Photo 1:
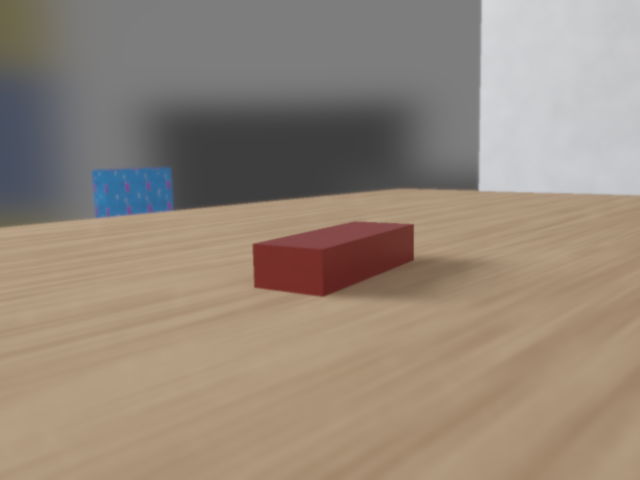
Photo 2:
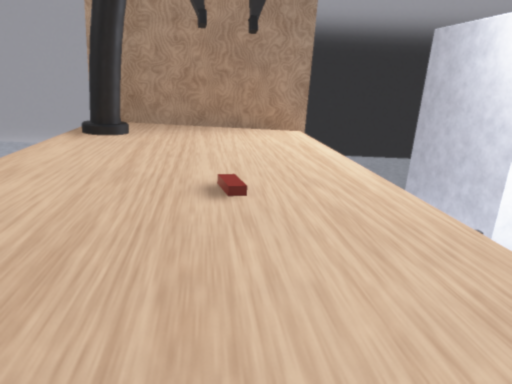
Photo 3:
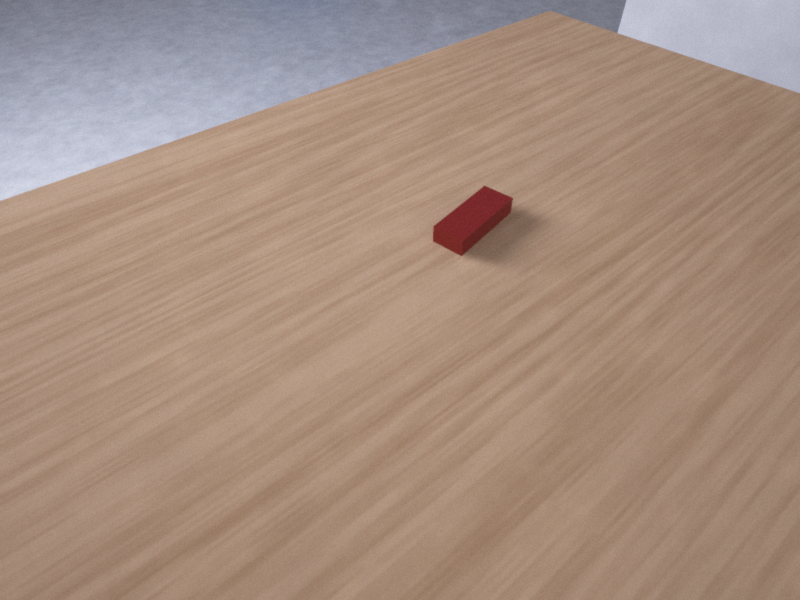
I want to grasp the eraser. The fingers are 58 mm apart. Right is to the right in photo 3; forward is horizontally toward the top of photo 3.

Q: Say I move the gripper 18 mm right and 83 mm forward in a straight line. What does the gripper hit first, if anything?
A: Nothing
